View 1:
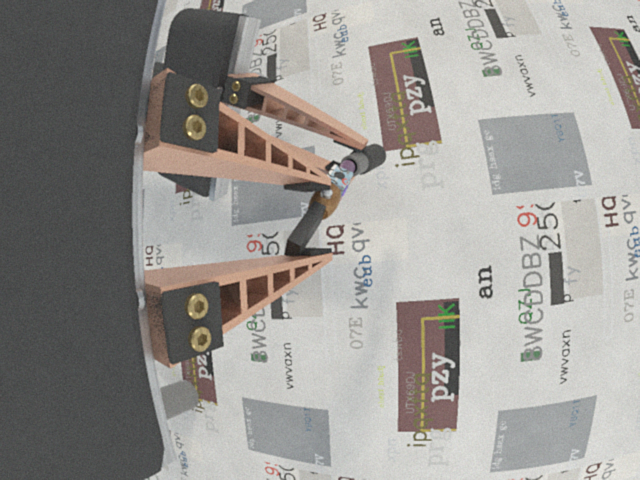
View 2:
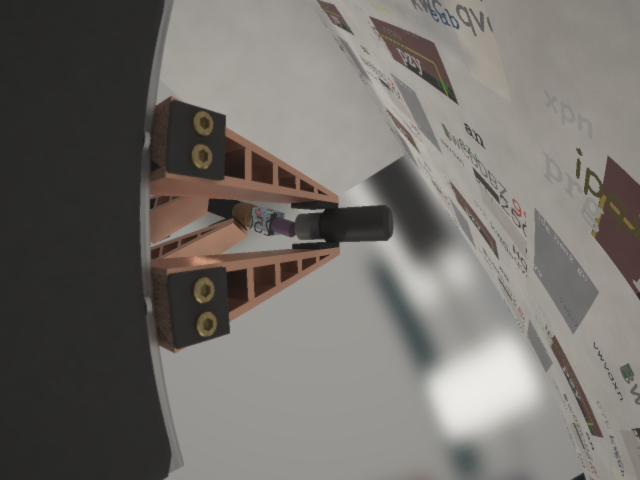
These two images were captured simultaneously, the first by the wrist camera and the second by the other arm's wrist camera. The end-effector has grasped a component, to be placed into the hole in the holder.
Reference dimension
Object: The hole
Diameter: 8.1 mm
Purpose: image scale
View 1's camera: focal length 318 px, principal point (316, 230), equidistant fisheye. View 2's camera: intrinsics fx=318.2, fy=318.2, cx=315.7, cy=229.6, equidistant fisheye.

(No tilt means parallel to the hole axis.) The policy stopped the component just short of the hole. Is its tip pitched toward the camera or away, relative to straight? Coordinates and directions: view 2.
Its tip is pitched toward the camera.
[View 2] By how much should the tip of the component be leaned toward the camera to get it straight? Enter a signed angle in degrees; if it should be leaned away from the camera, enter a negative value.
-10°
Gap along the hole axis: 4.0 mm
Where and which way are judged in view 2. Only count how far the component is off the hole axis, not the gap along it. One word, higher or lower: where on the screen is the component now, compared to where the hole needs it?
lower
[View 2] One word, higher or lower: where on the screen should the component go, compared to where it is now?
higher
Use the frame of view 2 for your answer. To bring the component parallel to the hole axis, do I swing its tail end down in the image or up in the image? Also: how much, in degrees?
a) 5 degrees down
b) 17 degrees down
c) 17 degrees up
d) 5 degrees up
b
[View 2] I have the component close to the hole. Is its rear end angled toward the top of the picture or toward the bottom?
Top
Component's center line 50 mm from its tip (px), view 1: (308, 225)
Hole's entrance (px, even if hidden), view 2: (300, 227)
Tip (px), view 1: (348, 166)
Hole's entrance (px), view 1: (350, 166)
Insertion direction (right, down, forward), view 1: [0.50, -0.36, 0.79]
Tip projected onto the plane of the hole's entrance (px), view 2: (300, 229)
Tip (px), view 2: (293, 229)
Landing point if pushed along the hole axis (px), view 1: (351, 164)
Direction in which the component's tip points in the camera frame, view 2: [0.81, 0.26, -0.54]
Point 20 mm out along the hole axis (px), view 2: (264, 228)
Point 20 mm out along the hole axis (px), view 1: (333, 173)
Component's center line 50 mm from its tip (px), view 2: (227, 207)
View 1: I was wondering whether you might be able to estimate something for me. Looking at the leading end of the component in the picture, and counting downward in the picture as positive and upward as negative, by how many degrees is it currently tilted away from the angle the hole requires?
-19°
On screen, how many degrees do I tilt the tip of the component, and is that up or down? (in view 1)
19°, down
